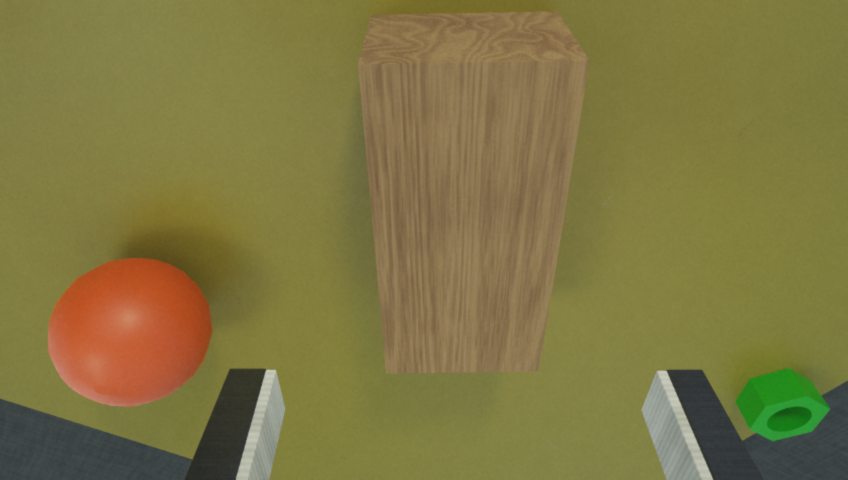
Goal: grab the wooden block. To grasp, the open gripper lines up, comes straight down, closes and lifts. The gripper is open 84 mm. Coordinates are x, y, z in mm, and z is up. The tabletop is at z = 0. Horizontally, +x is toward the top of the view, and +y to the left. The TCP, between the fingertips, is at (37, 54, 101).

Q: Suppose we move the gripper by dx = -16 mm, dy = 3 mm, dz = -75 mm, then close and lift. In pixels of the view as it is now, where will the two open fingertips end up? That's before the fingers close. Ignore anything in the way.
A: (323, 242) and (562, 243)

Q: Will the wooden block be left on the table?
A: No.

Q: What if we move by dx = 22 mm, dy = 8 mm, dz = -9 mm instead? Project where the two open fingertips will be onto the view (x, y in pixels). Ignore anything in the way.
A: (235, 291) and (621, 292)

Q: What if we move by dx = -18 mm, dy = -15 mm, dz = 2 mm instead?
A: (350, 442) and (692, 443)

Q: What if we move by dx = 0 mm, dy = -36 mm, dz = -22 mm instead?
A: (436, 319) and (759, 320)

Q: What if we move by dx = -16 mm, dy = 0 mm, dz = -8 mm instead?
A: (296, 402) and (624, 403)
